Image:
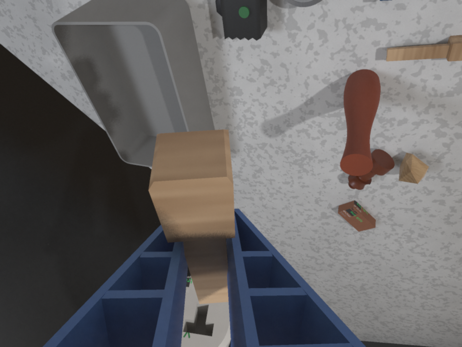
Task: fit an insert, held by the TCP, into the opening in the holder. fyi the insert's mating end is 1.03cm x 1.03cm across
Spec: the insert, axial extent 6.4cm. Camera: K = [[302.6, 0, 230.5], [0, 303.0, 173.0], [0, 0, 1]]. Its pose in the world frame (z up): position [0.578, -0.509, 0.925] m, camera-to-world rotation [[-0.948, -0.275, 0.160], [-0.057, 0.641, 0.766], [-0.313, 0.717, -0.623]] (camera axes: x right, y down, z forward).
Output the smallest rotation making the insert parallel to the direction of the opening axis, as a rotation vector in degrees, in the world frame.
[1, 0, -5]
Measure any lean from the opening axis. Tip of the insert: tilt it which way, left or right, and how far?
5° to the left
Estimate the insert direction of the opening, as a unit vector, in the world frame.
[0.00, 1.00, 0.03]
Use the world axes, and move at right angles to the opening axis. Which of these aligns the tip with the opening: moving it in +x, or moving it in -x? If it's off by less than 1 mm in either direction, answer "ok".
+x
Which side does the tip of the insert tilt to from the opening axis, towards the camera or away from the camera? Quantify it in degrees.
1° towards
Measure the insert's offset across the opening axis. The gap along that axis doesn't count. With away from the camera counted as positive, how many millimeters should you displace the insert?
-1.5 mm
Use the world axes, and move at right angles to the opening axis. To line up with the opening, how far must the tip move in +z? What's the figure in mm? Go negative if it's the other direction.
3.2
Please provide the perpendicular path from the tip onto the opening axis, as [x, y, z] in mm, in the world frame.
[4.4, -0.1, 3.2]
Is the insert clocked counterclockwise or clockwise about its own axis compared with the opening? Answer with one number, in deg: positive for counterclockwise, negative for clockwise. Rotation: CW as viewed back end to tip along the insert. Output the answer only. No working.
11
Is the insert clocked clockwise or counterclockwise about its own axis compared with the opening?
Counterclockwise
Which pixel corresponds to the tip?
[214, 287]
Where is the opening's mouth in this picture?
[200, 318]
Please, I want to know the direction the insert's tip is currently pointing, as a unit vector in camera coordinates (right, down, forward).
[0.03, 0.67, 0.75]
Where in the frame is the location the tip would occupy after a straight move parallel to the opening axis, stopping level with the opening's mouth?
[213, 314]
